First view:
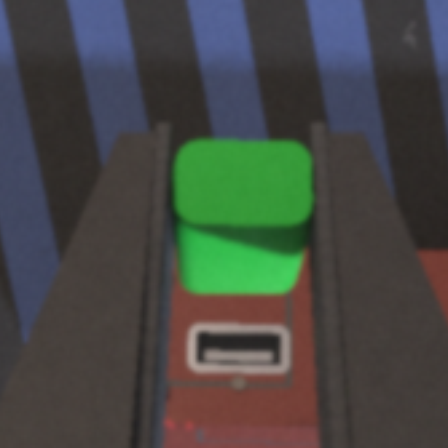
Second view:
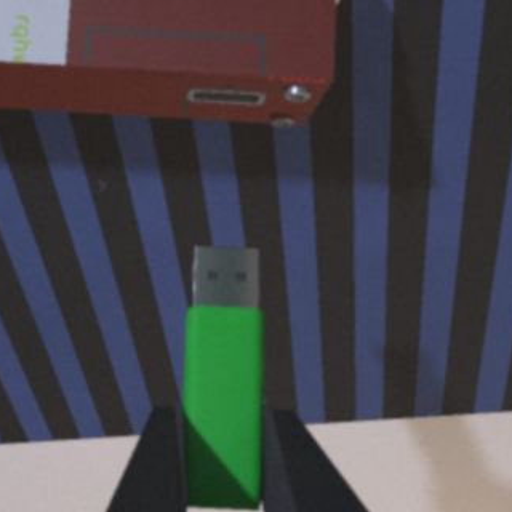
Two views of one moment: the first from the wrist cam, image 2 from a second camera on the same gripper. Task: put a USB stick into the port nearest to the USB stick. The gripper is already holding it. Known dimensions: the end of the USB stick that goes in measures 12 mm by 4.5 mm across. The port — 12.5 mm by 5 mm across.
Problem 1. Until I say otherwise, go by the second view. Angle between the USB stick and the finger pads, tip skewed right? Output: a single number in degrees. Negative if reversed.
1
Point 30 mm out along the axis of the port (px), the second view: (218, 251)
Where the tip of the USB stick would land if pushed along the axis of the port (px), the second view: (233, 97)
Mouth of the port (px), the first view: (239, 348)
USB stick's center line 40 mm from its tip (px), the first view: (242, 199)
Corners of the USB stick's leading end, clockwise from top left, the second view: (194, 245), (259, 248), (256, 255), (193, 252)
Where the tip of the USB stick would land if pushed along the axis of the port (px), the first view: (230, 349)
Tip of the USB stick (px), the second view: (226, 250)
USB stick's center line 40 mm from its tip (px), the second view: (221, 468)
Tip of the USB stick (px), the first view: (235, 276)
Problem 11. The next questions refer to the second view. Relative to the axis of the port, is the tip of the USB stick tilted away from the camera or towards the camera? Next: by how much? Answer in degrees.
Away, 10 degrees
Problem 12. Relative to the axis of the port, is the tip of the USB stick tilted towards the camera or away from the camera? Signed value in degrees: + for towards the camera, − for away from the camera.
-10
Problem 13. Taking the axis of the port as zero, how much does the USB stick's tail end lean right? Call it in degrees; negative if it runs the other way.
1
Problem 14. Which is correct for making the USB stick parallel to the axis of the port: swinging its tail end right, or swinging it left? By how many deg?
Left, 1 degree
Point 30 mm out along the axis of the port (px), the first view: (246, 274)
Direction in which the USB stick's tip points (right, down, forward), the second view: [0.05, -0.96, 0.29]
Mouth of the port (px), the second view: (226, 97)
